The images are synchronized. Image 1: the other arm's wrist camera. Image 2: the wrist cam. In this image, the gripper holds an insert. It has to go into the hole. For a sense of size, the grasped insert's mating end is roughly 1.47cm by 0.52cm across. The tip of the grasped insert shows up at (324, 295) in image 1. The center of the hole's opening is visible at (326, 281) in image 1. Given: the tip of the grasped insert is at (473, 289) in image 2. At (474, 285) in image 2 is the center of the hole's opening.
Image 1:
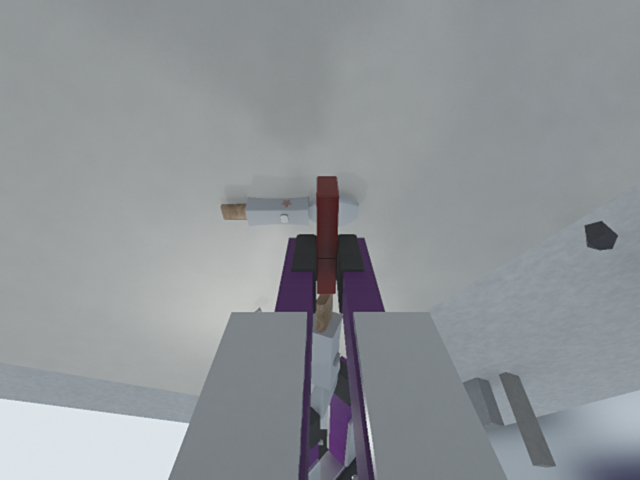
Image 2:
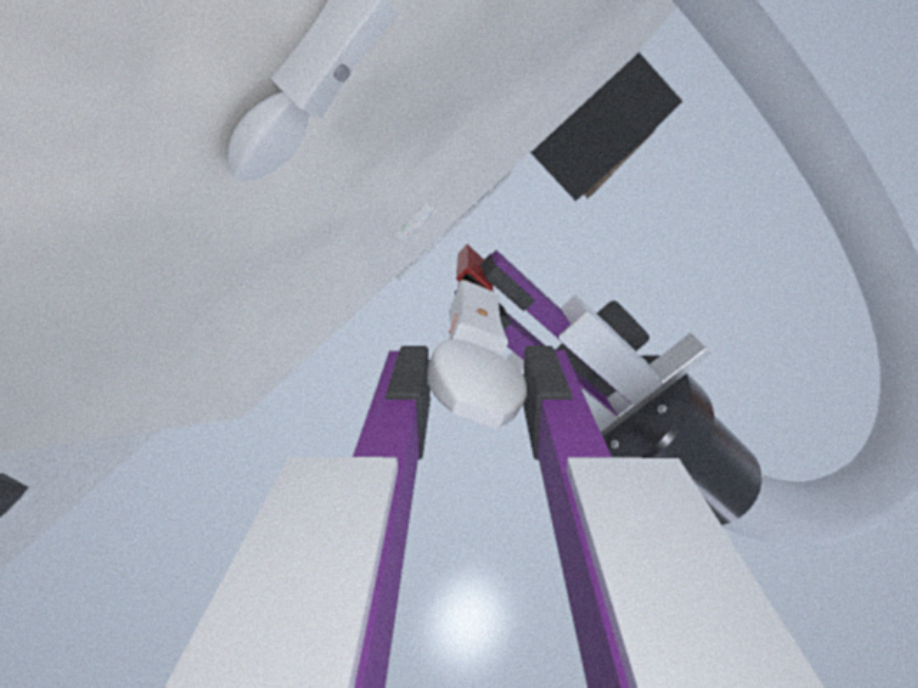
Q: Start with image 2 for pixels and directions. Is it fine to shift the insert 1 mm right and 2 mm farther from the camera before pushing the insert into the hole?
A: No. Roll the insert 22 degrees clockwise, as seen from its tail end. Then make that move, and slide it straight in.

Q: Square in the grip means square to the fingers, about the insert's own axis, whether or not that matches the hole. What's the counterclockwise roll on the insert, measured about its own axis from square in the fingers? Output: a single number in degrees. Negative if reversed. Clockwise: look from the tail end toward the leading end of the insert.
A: -22

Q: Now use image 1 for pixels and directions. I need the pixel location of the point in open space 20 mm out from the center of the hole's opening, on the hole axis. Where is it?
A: (325, 311)

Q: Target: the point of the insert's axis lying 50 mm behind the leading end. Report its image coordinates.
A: (324, 358)

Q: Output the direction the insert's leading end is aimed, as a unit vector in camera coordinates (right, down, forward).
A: [0.00, -0.82, -0.57]

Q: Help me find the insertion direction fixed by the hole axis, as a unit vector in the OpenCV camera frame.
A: [0.00, -0.82, -0.57]

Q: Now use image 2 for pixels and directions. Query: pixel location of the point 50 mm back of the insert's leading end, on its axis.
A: (474, 333)

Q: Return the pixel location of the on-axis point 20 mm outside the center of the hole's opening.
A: (475, 299)

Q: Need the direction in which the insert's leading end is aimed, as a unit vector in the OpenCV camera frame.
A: [0.01, -0.42, 0.91]

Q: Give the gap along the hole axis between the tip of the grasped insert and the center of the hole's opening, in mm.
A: 11 mm

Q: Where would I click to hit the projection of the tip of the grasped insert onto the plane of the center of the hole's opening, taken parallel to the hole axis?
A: (472, 282)

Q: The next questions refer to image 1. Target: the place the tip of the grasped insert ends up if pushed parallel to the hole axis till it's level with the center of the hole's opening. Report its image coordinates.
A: (324, 278)
